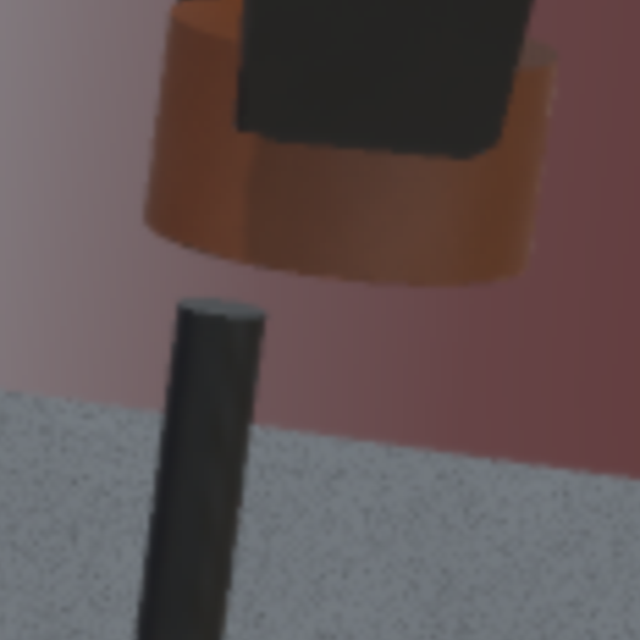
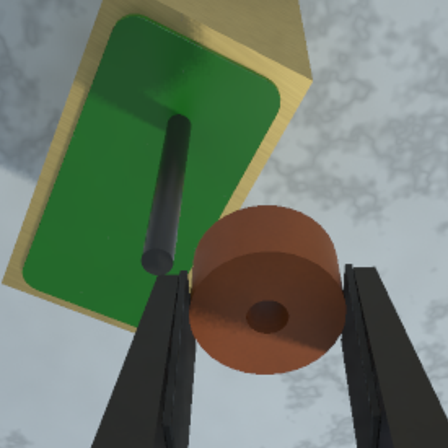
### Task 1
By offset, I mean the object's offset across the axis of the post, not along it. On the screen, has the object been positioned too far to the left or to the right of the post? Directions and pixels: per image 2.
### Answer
It has been positioned too far to the right.

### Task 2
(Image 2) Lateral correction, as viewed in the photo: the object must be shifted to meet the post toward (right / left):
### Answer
Left

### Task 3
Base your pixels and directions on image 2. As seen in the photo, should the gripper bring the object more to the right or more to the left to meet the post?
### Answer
It should bring it more to the left.

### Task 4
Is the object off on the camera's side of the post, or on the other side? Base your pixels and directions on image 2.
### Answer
the camera's side

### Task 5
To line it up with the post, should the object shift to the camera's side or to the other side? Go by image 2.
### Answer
the other side

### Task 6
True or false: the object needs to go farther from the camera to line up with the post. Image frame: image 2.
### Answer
True
